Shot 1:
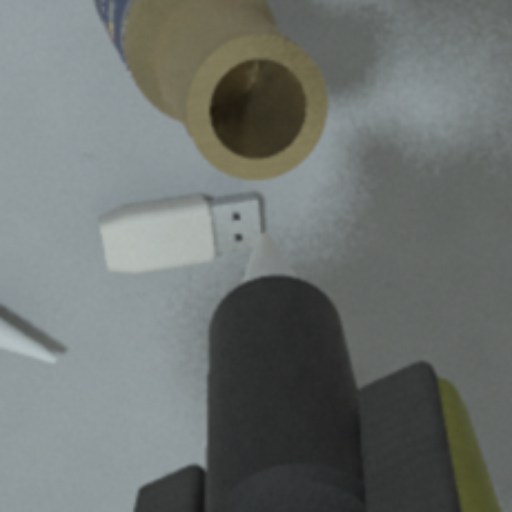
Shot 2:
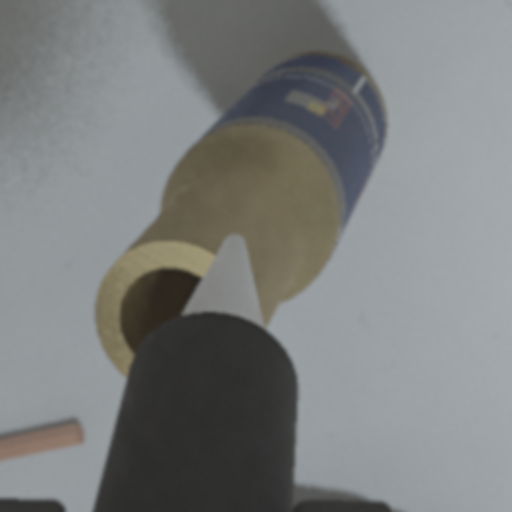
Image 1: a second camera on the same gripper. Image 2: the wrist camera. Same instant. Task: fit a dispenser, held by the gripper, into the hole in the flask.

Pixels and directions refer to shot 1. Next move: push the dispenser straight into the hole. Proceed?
Not yet. Swing the dispenser's tail end 10.8 deg to the right, pivoting on its leading end. Move the dispenser 1 mm to the right and 15 mm toward the top of the picture. Then guide it straight in.
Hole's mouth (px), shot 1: (258, 110)
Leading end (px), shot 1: (264, 240)
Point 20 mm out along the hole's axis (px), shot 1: (295, 152)
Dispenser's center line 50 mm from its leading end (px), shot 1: (285, 426)
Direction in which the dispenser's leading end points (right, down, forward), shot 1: [-0.08, -0.50, 0.86]
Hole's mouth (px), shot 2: (174, 322)
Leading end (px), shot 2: (234, 243)
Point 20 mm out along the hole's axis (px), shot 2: (125, 390)
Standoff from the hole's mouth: 8 mm
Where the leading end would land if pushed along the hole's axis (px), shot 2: (250, 221)
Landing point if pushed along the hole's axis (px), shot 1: (251, 220)
